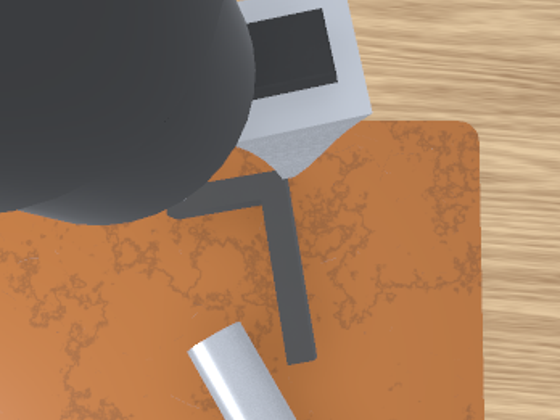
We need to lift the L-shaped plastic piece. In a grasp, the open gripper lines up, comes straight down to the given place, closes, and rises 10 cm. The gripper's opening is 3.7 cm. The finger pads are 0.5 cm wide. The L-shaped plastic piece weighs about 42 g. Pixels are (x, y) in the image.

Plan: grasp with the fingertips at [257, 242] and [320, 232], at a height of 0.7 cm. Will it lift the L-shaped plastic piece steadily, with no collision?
Yes
